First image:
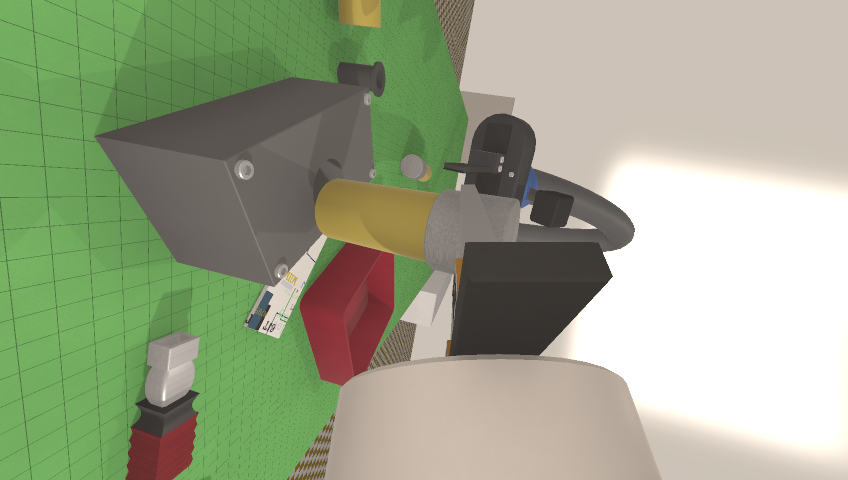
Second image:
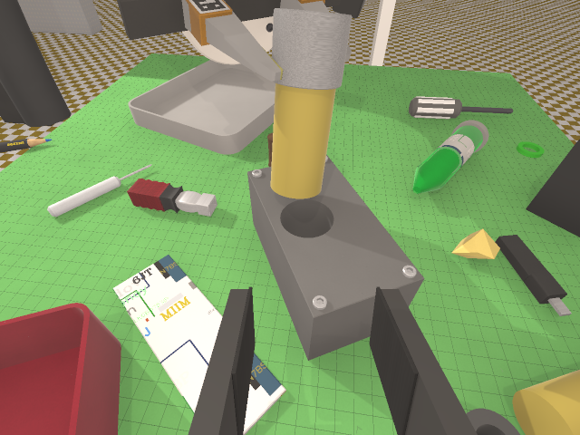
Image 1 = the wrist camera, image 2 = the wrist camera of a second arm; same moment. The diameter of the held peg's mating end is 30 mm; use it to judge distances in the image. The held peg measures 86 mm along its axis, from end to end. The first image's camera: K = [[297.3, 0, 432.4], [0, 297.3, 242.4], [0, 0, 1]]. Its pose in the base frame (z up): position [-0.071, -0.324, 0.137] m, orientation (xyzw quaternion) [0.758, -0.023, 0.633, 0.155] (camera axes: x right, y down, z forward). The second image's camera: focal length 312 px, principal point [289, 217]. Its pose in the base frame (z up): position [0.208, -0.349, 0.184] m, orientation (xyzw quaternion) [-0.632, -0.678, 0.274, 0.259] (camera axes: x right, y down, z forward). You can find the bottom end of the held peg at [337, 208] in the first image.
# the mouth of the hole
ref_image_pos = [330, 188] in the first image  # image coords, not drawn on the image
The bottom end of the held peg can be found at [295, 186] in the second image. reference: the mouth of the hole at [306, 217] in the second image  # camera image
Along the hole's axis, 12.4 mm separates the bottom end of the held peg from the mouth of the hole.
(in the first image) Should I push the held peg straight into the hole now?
Not yet. Swing the held peg's back end 13.8° away from the camera, pivoting on its leading end. Shift the held peg 10 mm up in the image and 12 mm away from the camera. Then slide it straight in.
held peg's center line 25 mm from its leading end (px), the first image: [379, 217]
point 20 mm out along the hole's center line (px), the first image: [364, 194]
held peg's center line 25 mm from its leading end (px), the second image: [299, 145]
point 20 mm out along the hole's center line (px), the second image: [308, 191]
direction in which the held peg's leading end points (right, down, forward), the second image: [-0.08, 0.84, 0.54]
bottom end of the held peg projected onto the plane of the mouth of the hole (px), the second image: [295, 201]
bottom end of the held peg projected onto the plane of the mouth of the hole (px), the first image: [315, 204]

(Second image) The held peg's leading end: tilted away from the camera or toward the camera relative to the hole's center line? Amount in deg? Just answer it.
13.4° toward
